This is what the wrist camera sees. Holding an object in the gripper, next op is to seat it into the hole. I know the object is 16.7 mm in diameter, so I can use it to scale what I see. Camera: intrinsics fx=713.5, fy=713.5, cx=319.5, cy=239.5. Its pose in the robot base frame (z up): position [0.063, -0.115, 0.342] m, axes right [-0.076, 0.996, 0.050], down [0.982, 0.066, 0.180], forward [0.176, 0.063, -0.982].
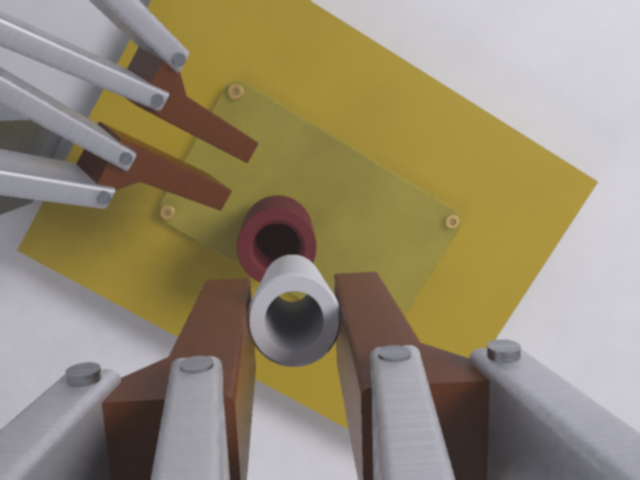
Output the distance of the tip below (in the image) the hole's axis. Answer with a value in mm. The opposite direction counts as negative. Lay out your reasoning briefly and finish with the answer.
Tip at (292, 283), hole at (276, 247)
Gap along the axis ≈ 75.6 mm
Pushed straight in, it lands at (290, 237)
Its miss has a component of 10.0 px up in the image
Scale that way ≈ 2.49 px/mm
Offset = 10.0 / 2.49 = 4.0 mm
Final answer: -4.0

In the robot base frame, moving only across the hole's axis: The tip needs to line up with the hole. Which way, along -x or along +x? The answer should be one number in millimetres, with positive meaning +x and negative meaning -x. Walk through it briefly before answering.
Move right ≈ -5.3 mm, along [-0.08, 1.00, 0.00]
Move down in the image ≈ 4.0 mm, along [1.00, 0.08, 0.00]
x: -5.3 × -0.08 + 4.0 × 1.0 = 4.4 mm
Final answer: +4.4

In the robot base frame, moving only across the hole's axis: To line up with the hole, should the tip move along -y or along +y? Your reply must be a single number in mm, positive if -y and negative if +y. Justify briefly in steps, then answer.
Move right ≈ -5.3 mm, along [-0.08, 1.00, 0.00]
Move down in the image ≈ 4.0 mm, along [1.00, 0.08, 0.00]
y: -5.3 × 1.0 + 4.0 × 0.08 = -5.0 mm
Final answer: +5.0

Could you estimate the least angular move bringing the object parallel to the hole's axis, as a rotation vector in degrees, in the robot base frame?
[-1, 9, 0]

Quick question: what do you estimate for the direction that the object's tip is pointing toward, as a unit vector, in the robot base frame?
[0.16, 0.02, -0.99]

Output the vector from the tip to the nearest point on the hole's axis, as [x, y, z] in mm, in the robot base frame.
[4.4, -4.9, 0.0]

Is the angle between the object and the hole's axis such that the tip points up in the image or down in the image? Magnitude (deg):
down, 9 deg

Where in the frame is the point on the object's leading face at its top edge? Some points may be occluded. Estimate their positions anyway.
(292, 254)

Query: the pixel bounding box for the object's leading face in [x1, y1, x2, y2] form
[263, 255, 320, 311]

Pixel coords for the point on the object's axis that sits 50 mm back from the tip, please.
(293, 301)

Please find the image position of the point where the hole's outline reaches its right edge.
(300, 247)

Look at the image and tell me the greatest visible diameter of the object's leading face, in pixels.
57 px

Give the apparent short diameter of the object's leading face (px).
57 px

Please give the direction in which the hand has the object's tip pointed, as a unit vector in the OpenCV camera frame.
[-0.04, -0.02, 1.00]

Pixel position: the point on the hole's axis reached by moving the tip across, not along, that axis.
(274, 297)
